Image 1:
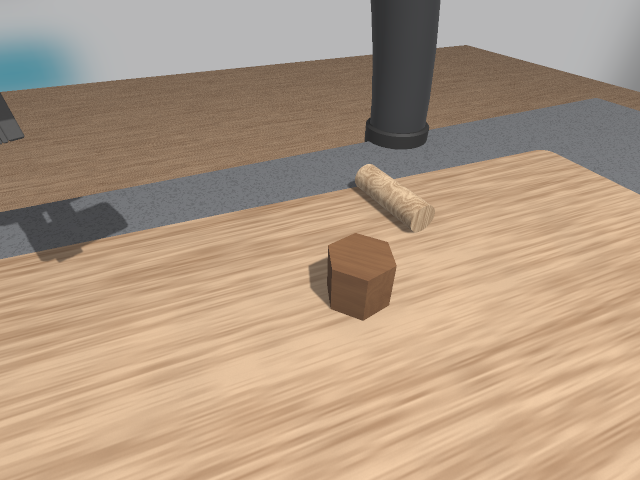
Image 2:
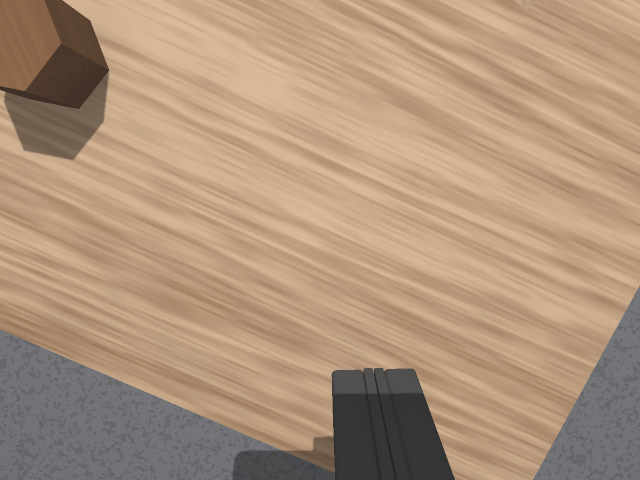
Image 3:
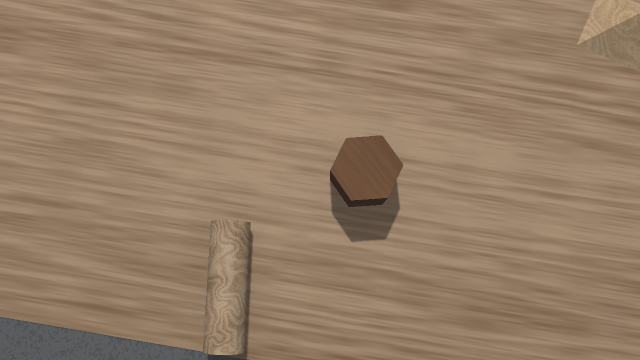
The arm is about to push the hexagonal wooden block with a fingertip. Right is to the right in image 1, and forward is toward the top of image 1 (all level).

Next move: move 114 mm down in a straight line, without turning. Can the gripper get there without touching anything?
Yes.
